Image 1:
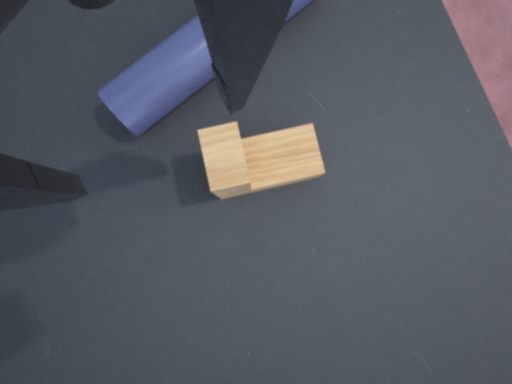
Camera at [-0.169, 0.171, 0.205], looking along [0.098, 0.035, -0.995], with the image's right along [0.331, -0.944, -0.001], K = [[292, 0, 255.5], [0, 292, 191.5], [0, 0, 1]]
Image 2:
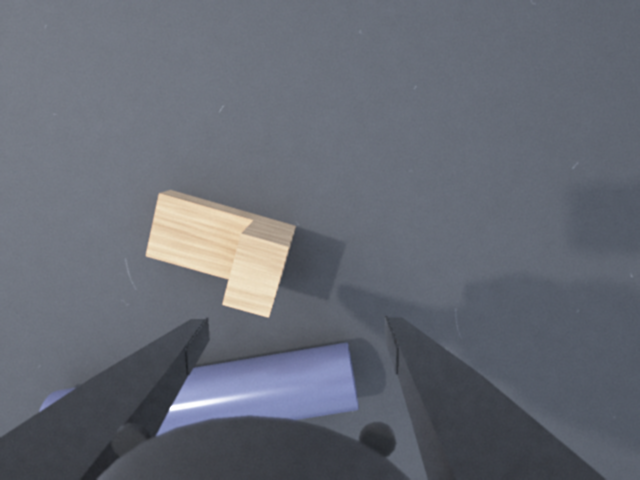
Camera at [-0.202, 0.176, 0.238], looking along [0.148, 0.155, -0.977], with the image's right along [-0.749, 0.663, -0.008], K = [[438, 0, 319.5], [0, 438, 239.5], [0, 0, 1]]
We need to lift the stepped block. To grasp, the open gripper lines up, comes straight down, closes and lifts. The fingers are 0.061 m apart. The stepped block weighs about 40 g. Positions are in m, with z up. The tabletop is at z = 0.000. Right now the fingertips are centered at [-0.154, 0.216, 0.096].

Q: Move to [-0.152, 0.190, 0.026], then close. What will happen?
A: It's held firmly, and lifts cleanly.

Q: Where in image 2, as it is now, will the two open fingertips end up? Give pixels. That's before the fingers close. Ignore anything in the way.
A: [204, 235] and [328, 233]

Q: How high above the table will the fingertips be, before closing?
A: 0.026 m

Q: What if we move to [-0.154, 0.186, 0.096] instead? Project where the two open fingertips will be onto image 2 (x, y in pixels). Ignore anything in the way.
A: [146, 266] and [327, 264]

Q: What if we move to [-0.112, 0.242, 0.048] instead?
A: [209, 379] and [336, 378]
